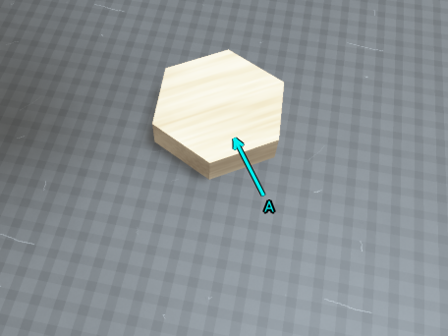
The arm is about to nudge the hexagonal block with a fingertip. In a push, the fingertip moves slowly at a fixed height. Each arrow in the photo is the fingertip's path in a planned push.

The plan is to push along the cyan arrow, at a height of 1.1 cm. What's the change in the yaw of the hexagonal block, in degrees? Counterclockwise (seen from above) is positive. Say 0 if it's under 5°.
0

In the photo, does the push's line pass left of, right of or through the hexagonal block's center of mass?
Through it

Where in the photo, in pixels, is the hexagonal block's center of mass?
(219, 112)

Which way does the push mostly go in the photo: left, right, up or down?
up

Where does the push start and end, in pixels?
From (263, 194) to (235, 139)
